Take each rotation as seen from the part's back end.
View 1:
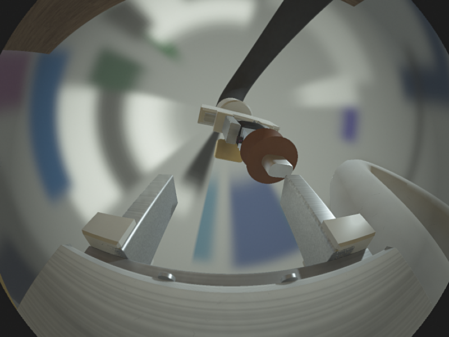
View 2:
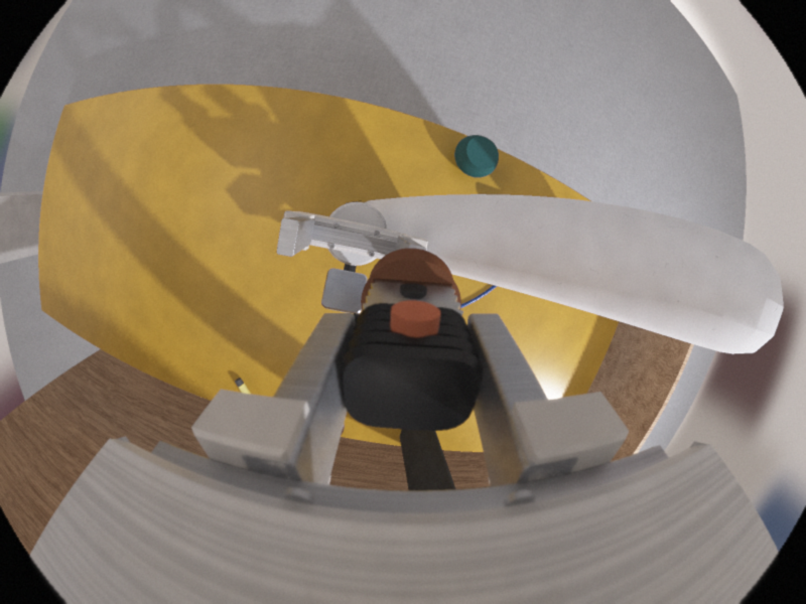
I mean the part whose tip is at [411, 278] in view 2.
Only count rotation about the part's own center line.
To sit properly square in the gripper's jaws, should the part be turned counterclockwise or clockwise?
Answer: counterclockwise
